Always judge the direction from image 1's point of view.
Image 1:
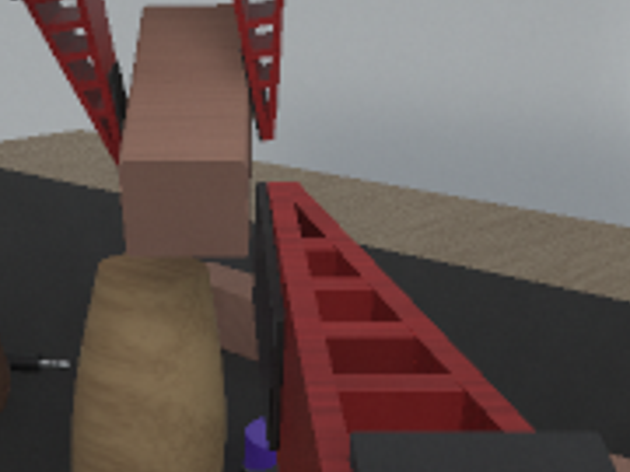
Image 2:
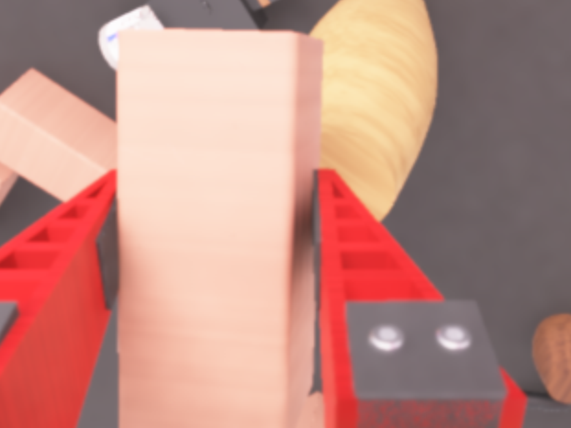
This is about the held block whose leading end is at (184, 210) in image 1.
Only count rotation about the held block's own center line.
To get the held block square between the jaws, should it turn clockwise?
No
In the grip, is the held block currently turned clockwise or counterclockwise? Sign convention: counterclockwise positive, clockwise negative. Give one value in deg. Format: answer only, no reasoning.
-10
